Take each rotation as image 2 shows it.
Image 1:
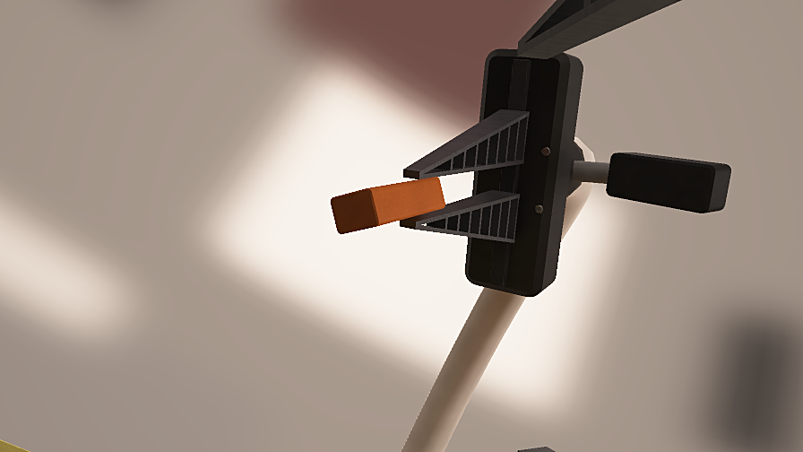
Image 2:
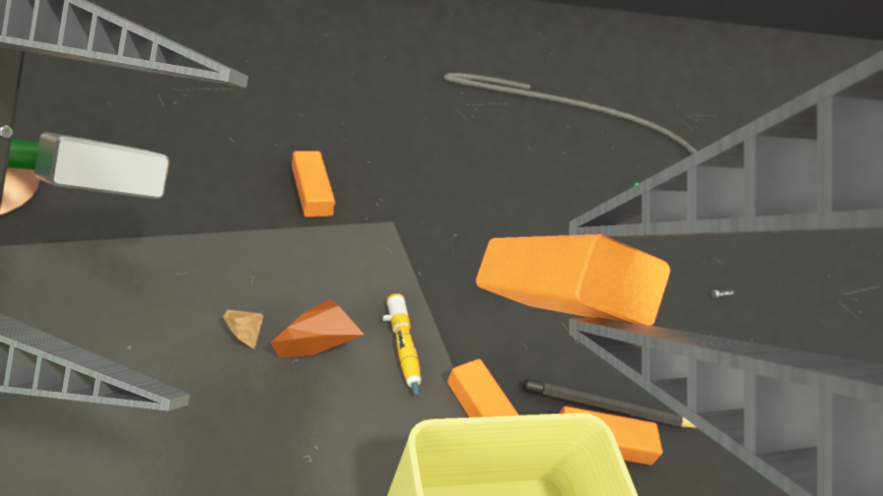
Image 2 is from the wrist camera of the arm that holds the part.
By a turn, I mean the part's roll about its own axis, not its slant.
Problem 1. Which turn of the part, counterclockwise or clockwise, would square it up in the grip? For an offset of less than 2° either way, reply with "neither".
counterclockwise
